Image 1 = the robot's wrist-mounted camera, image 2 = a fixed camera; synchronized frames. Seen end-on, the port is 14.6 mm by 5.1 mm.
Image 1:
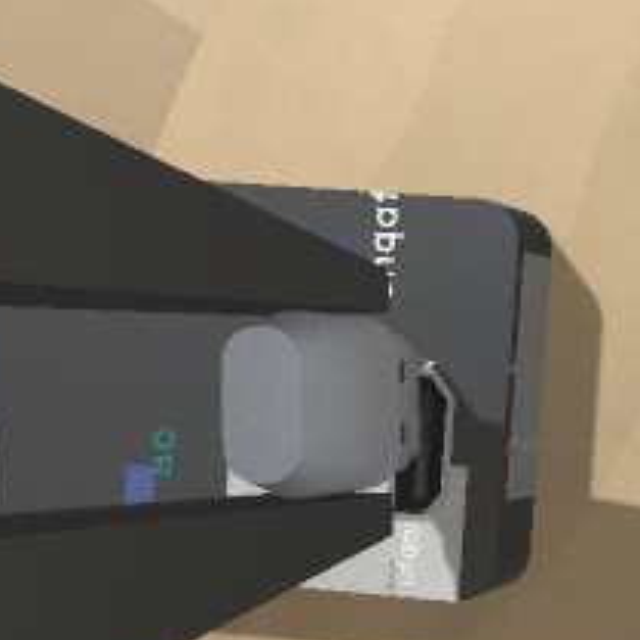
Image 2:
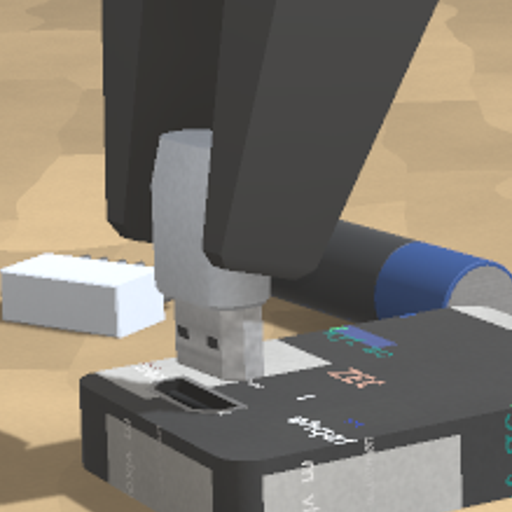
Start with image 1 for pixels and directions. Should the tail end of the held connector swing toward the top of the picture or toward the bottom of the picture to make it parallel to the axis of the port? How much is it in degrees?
0.0 degrees
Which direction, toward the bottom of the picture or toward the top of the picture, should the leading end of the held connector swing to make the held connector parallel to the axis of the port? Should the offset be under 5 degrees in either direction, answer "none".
none
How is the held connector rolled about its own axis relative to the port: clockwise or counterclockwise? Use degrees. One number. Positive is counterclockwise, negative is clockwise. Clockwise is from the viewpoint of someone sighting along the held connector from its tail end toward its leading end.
5.4
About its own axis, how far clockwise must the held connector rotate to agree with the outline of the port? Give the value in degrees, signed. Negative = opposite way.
5.4
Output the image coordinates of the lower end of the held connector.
[398, 402]
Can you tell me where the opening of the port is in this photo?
[420, 445]
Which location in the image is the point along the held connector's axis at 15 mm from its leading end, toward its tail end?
[330, 403]
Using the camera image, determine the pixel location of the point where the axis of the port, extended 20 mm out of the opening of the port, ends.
[333, 452]
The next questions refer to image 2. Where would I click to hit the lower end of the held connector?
[214, 368]
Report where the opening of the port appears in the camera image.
[191, 395]
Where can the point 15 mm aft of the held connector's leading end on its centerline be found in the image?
[210, 246]
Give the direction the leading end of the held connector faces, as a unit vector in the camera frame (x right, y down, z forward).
[0.04, 0.99, 0.16]
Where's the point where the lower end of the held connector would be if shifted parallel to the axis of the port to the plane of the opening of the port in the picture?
[216, 403]
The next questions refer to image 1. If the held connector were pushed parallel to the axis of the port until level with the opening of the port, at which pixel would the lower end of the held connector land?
[415, 402]
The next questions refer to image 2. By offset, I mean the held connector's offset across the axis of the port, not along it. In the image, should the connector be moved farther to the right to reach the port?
No
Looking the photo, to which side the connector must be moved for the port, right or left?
Left
